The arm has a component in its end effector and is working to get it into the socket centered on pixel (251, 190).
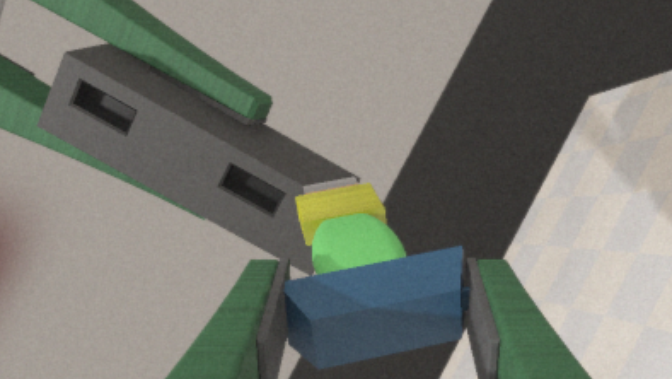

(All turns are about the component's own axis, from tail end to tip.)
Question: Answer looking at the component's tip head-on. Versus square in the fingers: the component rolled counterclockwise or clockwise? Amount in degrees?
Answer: Clockwise, 6°
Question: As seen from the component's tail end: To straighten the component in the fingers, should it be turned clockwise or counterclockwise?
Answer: Clockwise
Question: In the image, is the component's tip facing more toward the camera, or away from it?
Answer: Away
